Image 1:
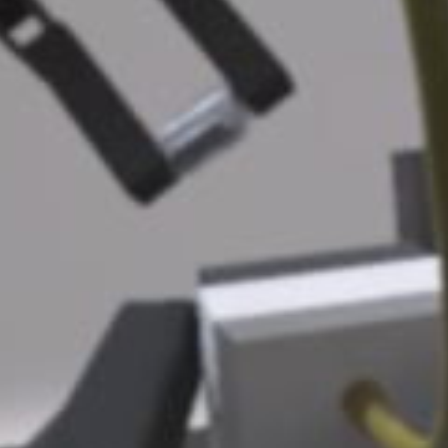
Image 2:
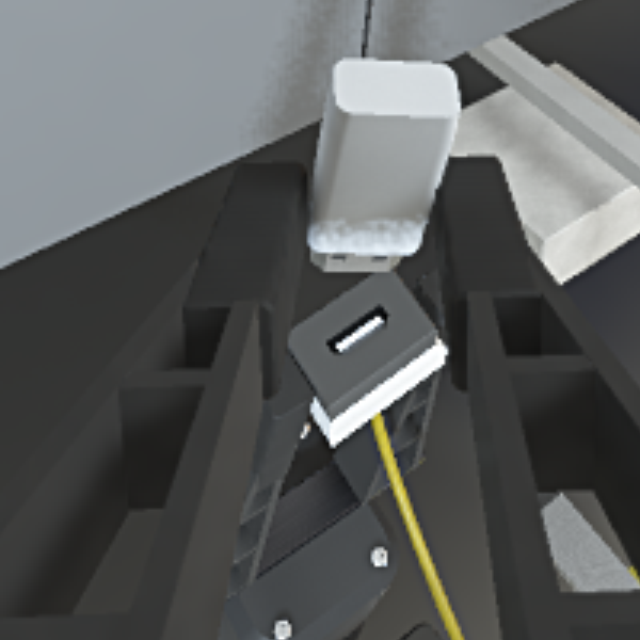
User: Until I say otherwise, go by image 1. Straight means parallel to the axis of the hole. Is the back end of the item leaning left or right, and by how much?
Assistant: Right, 13.3°
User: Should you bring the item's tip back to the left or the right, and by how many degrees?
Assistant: The right, 13.3°
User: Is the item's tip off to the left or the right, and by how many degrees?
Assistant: The left, 13.3°
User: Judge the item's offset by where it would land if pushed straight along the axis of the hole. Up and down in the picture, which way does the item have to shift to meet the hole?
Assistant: Down
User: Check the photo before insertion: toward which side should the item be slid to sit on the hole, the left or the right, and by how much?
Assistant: The right, 4.6 mm
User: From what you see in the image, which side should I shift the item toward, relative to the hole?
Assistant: The right
